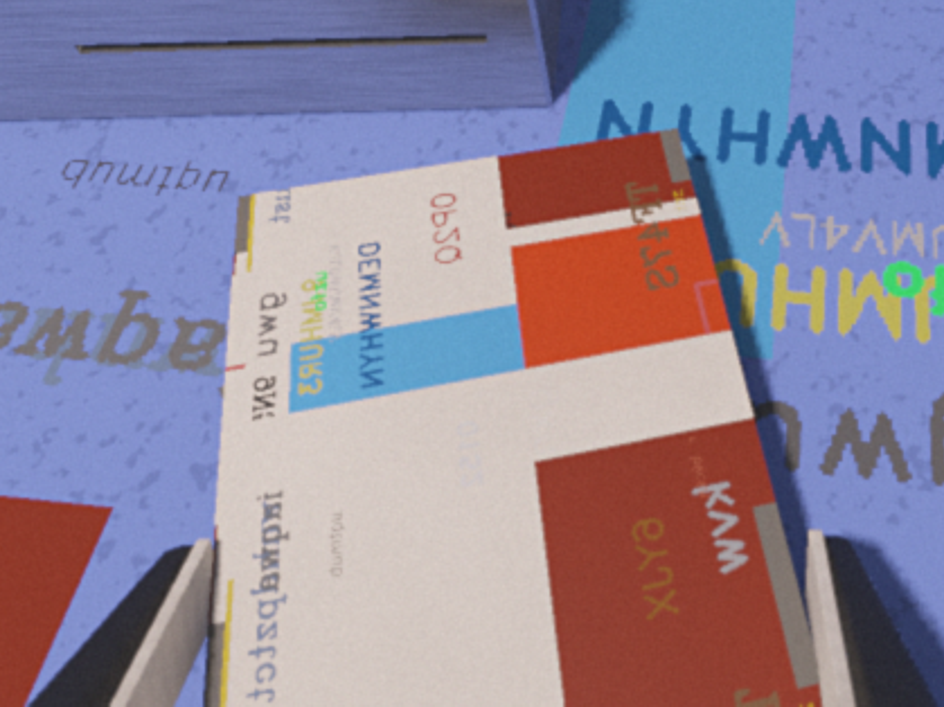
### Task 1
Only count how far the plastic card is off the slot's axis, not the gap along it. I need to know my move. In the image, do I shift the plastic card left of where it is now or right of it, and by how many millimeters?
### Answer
Left of it, 25.5 mm
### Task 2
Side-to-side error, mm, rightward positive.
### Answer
25.5 mm
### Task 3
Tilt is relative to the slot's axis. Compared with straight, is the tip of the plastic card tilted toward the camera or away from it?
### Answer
The tip is tilted 4° away from the camera.
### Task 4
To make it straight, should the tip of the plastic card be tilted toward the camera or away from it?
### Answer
The tip should be tilted 4° toward the camera.
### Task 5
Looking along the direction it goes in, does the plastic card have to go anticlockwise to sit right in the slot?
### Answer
Yes
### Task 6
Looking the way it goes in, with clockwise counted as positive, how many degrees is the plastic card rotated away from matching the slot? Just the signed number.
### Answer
+3
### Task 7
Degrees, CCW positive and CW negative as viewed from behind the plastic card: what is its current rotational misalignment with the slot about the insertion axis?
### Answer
-3°
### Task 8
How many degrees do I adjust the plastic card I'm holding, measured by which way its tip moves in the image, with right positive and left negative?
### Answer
11°
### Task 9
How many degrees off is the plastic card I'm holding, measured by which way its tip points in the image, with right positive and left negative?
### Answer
-11°
